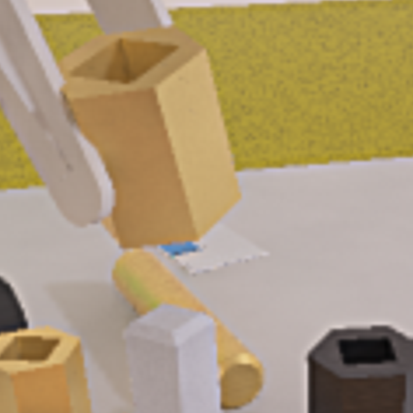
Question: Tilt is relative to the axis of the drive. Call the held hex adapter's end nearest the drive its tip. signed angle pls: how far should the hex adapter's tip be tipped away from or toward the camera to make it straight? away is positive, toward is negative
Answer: -11°
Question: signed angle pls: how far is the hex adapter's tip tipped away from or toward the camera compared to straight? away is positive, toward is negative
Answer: +11°
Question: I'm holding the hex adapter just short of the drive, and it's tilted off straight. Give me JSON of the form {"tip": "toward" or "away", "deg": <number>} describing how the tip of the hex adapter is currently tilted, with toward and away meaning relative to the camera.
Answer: {"tip": "away", "deg": 11}
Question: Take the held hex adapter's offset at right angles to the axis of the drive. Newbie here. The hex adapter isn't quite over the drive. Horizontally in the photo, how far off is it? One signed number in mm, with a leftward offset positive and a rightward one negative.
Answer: -2.1 mm
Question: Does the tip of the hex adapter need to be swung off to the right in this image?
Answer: No.
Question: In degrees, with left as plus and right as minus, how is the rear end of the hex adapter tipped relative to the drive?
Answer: +10°
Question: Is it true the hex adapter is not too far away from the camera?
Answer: Yes
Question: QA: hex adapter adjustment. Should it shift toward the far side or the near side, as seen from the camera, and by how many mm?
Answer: Far side, 6.4 mm
